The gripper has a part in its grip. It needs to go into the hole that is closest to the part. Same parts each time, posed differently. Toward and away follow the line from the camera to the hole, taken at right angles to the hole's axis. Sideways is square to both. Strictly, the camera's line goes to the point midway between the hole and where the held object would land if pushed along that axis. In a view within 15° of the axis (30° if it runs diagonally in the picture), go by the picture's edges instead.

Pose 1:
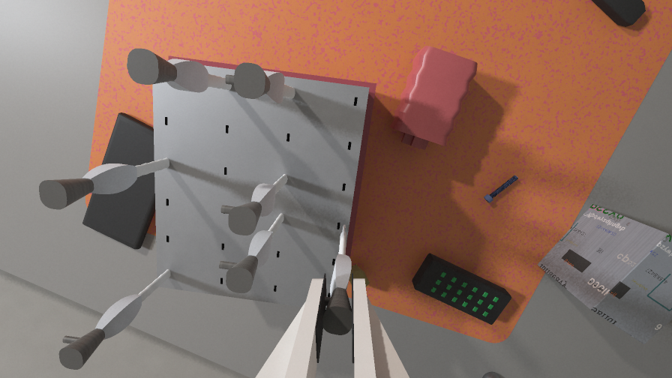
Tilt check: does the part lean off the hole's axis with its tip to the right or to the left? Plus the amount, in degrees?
1° left
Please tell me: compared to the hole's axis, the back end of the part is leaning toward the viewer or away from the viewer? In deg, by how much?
0°
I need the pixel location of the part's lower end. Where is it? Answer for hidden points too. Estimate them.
(343, 227)
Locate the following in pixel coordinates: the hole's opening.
(338, 225)
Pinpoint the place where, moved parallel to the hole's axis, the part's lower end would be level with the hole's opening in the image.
(343, 226)

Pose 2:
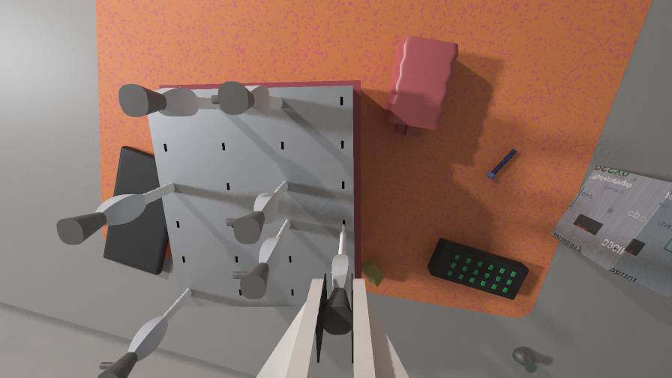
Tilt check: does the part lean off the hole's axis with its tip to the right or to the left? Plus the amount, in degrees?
0°
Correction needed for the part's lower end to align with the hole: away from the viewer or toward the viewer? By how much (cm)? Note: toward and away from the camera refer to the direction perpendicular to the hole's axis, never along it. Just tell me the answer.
0.00 cm
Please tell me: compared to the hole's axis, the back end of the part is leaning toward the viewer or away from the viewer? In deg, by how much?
0°
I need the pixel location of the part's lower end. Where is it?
(343, 227)
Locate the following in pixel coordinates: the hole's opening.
(343, 223)
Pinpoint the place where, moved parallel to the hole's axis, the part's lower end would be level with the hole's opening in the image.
(343, 223)

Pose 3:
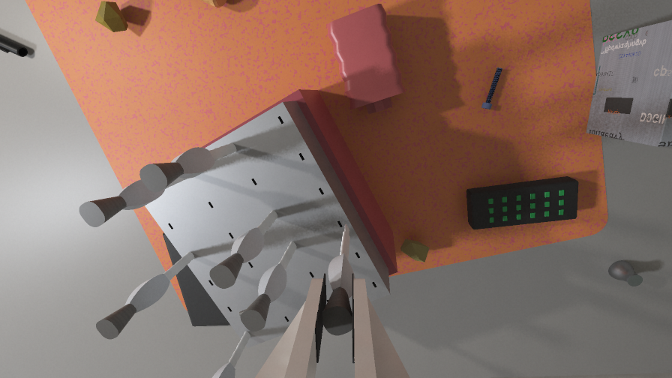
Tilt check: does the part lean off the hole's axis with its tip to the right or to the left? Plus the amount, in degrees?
2° left
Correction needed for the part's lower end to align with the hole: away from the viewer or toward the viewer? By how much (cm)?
0.41 cm away
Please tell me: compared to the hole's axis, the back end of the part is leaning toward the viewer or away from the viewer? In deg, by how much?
3° toward
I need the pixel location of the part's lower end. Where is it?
(347, 227)
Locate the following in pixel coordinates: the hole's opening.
(340, 224)
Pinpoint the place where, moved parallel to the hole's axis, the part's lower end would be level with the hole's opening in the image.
(348, 220)

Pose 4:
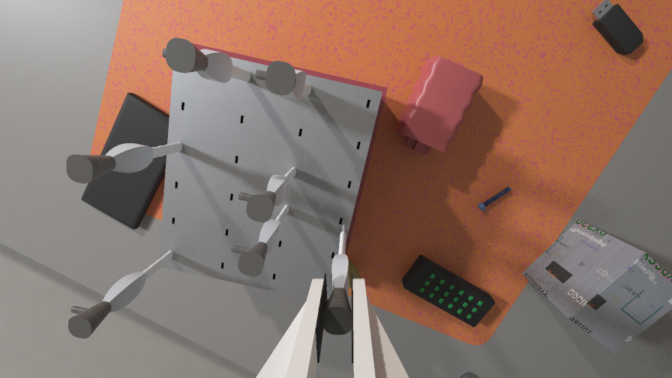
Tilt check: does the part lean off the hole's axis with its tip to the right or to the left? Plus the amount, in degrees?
0°
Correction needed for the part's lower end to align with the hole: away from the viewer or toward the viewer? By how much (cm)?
0.01 cm toward
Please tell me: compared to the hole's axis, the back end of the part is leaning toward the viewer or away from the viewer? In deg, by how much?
0°
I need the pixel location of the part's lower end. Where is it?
(343, 227)
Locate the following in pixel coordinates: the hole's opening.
(340, 221)
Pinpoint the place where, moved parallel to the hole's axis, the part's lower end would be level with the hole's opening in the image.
(344, 221)

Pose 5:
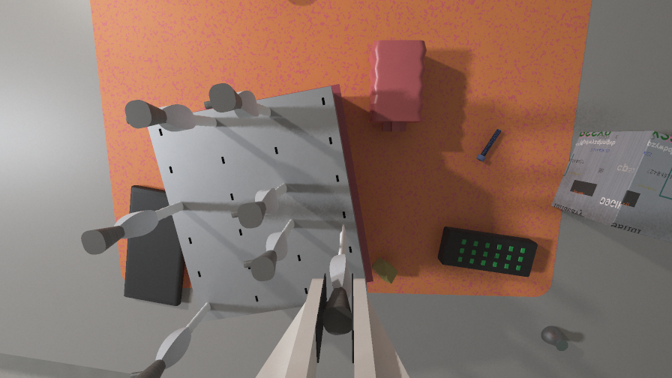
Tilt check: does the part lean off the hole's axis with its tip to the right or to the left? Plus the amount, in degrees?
1° right
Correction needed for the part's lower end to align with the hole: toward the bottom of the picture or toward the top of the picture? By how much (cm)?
0.34 cm up
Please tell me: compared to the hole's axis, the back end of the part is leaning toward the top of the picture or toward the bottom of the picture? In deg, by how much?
5° down
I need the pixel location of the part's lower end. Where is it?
(343, 227)
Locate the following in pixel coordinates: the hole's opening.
(344, 214)
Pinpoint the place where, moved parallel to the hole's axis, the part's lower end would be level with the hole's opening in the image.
(344, 219)

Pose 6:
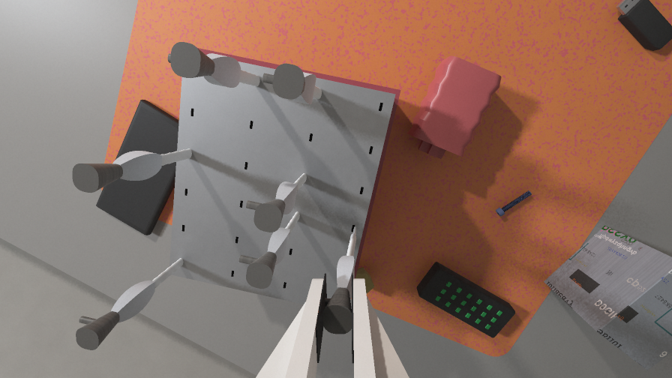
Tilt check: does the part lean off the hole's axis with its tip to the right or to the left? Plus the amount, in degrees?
3° right
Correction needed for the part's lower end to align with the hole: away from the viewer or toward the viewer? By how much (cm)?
0.04 cm away
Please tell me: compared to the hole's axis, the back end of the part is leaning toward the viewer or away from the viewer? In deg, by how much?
1° toward
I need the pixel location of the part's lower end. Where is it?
(355, 230)
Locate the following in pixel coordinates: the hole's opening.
(353, 228)
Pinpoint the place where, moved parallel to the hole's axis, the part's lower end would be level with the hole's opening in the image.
(355, 228)

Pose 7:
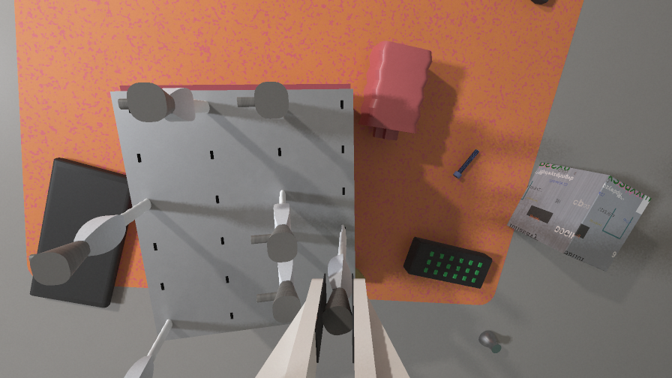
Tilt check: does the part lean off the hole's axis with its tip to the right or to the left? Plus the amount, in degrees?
11° right
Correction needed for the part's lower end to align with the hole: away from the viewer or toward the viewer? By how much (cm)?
0.22 cm away
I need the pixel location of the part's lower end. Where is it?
(343, 227)
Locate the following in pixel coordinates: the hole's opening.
(344, 230)
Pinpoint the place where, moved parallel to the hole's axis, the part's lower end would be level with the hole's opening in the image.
(343, 227)

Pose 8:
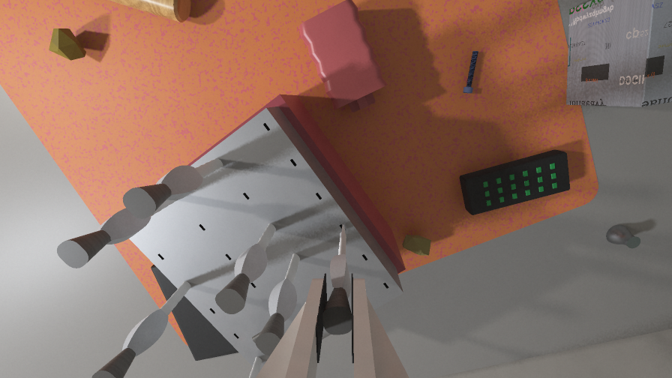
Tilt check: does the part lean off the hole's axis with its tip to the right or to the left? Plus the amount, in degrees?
1° right
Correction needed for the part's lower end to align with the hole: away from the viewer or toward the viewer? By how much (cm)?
0.08 cm away
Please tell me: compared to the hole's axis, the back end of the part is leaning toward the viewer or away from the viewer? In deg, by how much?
2° toward
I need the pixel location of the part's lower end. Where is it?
(343, 227)
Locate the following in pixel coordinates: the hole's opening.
(342, 227)
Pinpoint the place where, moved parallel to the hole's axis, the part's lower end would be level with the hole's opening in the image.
(343, 226)
